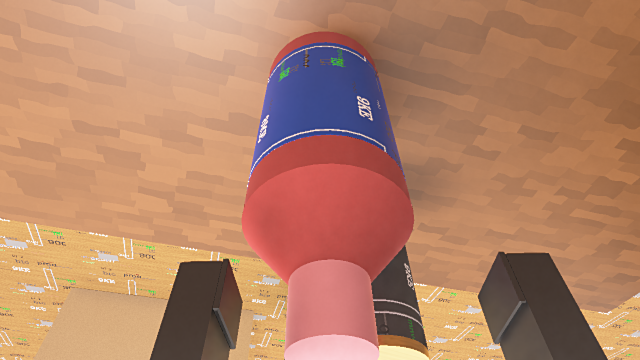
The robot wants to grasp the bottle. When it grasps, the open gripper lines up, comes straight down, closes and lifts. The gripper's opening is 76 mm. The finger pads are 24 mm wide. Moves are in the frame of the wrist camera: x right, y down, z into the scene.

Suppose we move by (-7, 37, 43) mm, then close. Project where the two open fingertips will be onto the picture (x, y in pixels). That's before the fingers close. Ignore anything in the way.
(243, 342) and (425, 338)

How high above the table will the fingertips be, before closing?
138 mm

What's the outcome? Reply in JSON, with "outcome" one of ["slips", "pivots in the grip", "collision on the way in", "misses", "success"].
{"outcome": "misses"}

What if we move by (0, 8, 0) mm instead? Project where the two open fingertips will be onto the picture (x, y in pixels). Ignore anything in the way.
(236, 306) and (487, 300)

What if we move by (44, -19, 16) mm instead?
(372, 215) and (593, 209)

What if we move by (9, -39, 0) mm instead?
(266, 152) and (516, 144)

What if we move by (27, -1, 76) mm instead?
(322, 239) and (473, 235)

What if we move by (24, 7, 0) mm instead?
(315, 304) and (566, 298)

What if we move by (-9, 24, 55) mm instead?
(243, 301) and (412, 297)

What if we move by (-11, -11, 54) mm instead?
(238, 224) and (407, 219)
